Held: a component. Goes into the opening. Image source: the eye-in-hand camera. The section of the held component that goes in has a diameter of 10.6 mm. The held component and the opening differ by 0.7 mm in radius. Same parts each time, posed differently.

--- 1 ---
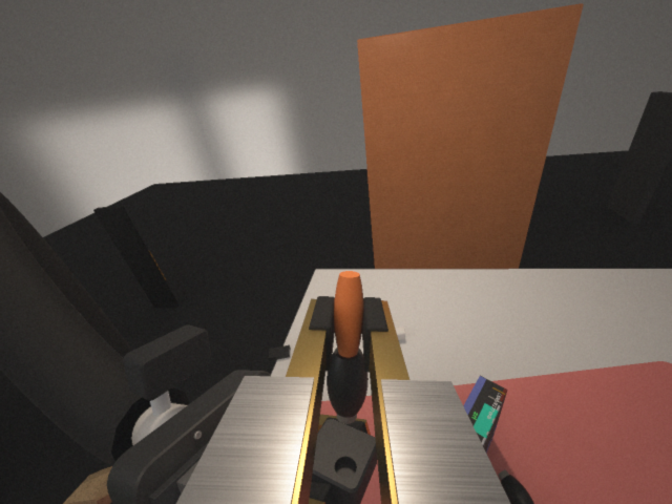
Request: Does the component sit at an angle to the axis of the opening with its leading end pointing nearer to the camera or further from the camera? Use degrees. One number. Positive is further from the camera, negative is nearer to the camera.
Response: 0
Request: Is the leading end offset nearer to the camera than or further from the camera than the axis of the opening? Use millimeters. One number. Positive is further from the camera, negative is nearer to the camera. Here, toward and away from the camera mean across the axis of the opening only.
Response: 0.0
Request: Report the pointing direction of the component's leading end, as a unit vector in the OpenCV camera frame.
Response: [-0.02, 0.96, 0.26]

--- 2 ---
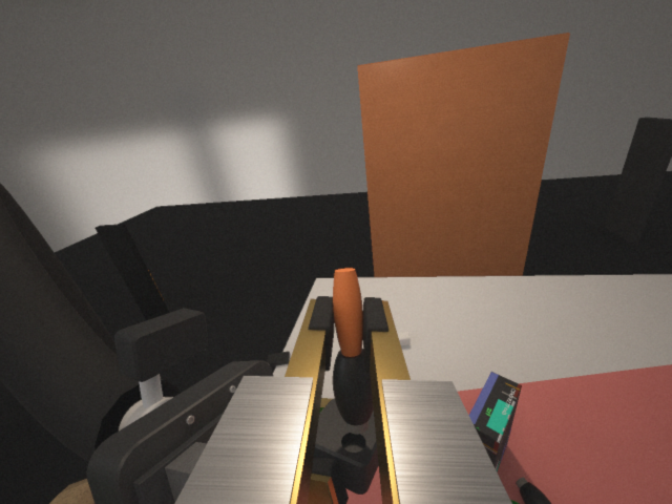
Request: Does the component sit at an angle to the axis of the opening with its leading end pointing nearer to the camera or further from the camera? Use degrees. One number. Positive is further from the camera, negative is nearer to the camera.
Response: -4
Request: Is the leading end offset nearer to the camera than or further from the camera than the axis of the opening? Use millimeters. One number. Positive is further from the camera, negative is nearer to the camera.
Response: -0.2
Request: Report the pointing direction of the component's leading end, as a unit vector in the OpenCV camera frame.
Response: [0.08, 0.99, 0.11]

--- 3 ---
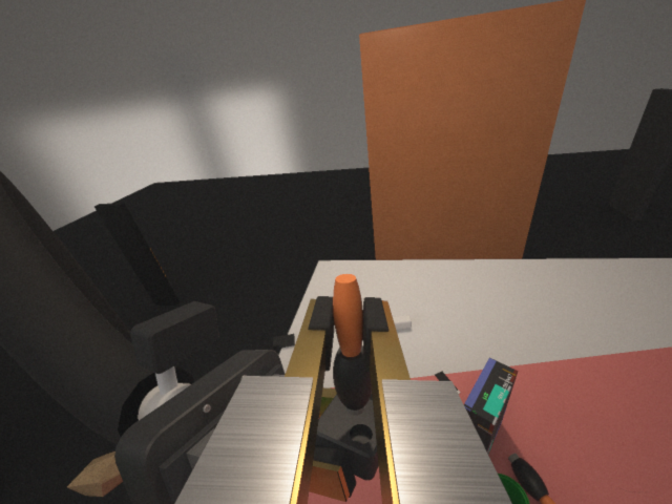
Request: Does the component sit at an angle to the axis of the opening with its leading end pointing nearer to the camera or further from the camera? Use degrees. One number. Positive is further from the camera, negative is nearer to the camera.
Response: 7
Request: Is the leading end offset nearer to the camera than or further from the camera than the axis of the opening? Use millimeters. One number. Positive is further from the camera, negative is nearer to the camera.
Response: 4.3
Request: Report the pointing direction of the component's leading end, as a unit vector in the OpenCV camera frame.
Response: [0.07, 0.92, 0.37]

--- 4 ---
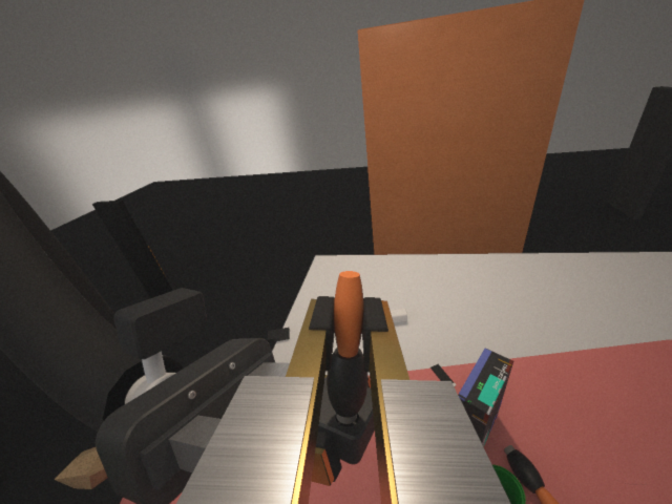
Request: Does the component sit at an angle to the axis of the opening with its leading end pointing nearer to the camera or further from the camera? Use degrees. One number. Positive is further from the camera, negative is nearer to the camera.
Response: 0
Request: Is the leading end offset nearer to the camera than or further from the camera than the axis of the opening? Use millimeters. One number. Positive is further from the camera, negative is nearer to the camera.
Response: 0.4
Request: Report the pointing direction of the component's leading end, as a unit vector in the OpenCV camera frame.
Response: [-0.02, 0.96, 0.26]
